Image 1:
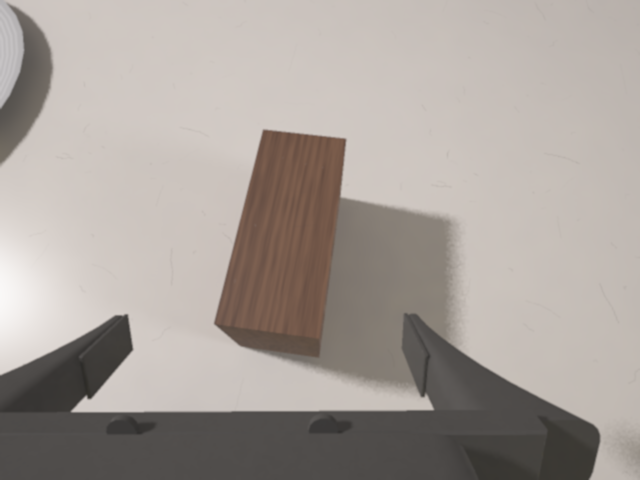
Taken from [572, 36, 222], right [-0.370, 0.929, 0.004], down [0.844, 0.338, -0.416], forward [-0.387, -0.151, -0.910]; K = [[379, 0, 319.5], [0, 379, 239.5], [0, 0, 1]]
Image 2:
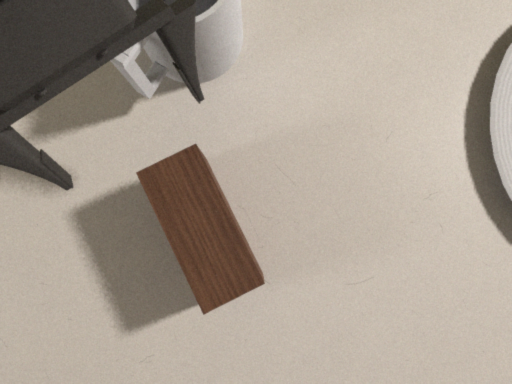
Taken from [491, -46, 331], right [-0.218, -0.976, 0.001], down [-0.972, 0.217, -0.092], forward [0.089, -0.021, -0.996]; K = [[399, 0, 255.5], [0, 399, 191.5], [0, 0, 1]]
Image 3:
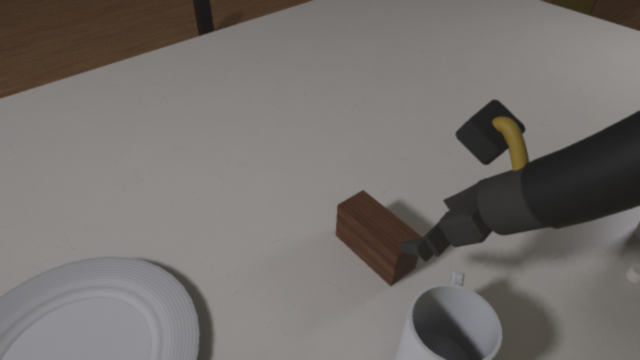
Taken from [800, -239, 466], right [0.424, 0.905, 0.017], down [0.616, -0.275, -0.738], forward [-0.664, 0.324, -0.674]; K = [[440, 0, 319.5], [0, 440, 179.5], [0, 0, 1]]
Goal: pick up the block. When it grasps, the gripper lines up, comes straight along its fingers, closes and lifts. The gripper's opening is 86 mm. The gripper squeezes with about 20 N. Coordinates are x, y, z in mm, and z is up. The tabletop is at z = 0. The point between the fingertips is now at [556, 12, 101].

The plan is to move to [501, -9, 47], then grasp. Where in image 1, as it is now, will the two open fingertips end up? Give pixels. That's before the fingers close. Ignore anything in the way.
[205, 235] and [373, 235]

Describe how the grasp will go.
It's held firmly, and lifts cleanly.

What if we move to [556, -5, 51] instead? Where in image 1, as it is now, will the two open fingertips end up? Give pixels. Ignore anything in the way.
[149, 339] and [342, 338]
